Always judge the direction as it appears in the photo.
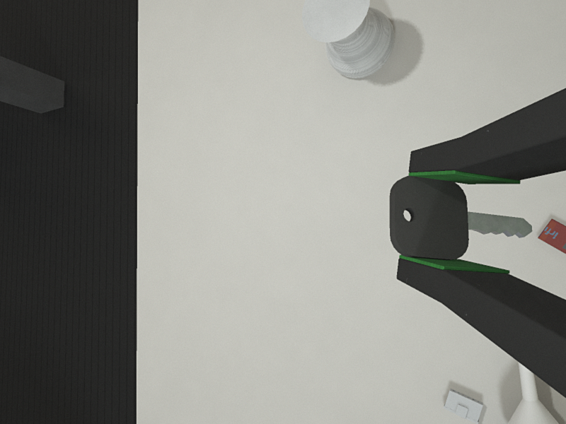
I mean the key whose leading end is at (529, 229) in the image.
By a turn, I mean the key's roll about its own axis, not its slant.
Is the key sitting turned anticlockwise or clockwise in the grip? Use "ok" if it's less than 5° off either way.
Anticlockwise

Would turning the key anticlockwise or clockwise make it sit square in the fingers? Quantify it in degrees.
Clockwise, 14°
